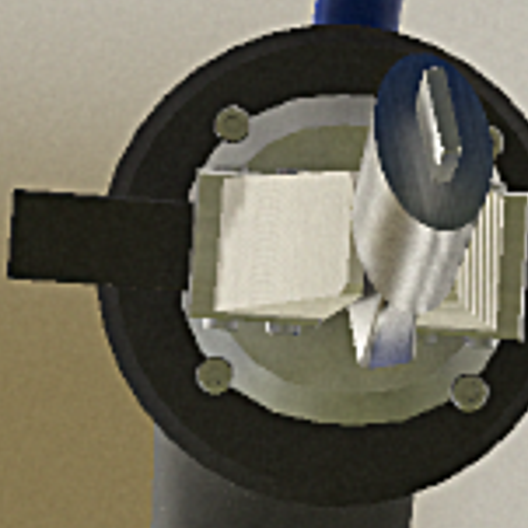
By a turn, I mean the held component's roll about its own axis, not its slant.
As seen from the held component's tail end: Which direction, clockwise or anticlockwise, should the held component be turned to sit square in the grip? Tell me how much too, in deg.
anticlockwise, 14°
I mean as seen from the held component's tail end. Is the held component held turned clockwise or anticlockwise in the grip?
clockwise
